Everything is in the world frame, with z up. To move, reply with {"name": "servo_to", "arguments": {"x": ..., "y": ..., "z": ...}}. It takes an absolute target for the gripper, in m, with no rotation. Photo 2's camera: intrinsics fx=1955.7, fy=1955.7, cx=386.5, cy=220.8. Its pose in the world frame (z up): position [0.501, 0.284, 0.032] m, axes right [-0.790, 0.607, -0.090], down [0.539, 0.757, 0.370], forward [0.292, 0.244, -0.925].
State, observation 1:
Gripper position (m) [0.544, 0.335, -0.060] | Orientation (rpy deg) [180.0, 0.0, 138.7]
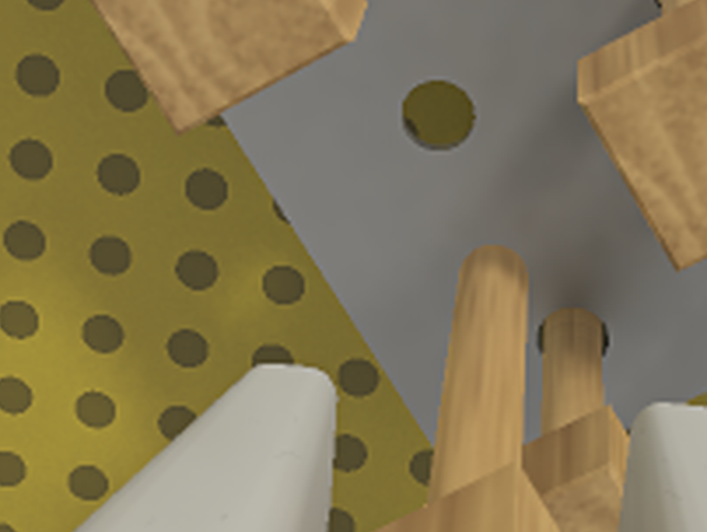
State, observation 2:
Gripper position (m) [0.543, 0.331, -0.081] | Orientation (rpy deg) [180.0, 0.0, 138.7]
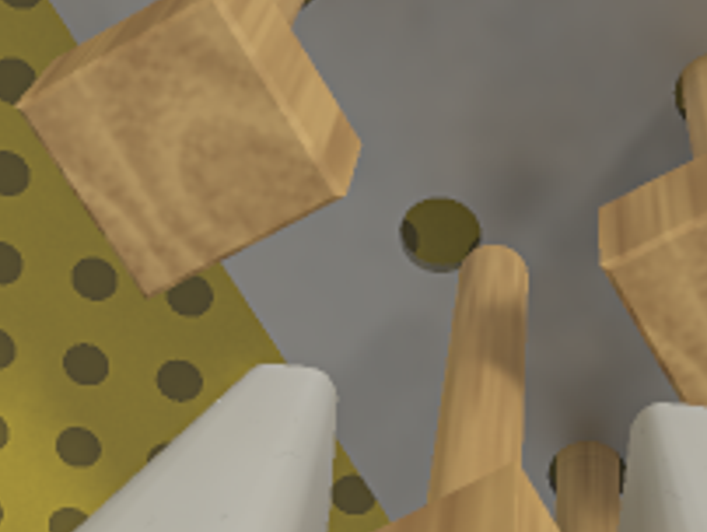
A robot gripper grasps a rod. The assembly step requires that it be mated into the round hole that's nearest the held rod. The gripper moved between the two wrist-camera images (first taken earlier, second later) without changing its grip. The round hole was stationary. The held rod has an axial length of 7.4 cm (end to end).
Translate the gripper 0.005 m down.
{"name": "servo_to", "arguments": {"x": 0.543, "y": 0.331, "z": -0.086}}
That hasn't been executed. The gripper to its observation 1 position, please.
{"name": "servo_to", "arguments": {"x": 0.544, "y": 0.335, "z": -0.060}}
